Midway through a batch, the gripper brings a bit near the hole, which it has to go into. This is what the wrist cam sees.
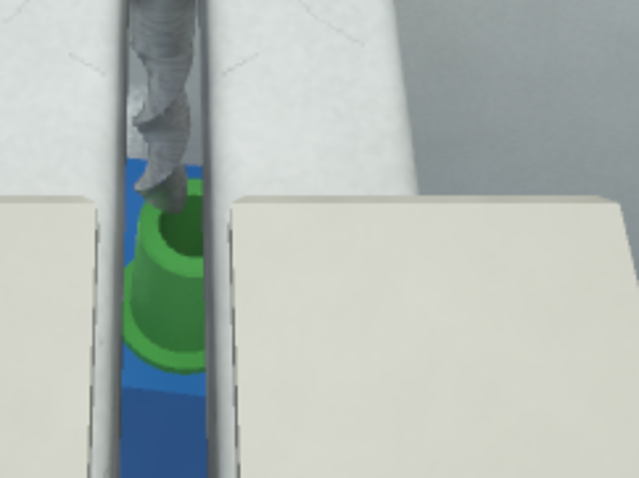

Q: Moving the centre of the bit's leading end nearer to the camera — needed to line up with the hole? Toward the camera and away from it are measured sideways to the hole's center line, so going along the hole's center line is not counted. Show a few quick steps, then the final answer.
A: Leading end at [160, 197], hole at [195, 224]
Gap along the axis ≈ 2.1 mm
Pushed straight in, it lands at [159, 207]
Its miss has a component of 11.3 px further from the camera
Scale that way ≈ 7.42 px/mm
Offset = 11.3 / 7.42 = 1.5 mm
So: Yes

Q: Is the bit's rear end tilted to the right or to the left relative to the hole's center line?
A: Left

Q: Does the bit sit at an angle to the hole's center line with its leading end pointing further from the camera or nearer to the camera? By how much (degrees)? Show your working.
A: If it were straight, the bit would be seen about 34° from end-on
It's seen about 25° from end-on
Its rear end leans 34 - 25 = 9° nearer to the camera, so its leading end points further from the camera
So: 9 deg further

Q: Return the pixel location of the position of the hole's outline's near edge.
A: [191, 256]

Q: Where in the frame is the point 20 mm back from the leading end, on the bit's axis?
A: [161, 113]

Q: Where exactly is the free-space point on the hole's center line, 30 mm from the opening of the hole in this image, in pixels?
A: [221, 56]

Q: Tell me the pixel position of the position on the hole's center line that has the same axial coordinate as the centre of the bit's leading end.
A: [196, 214]
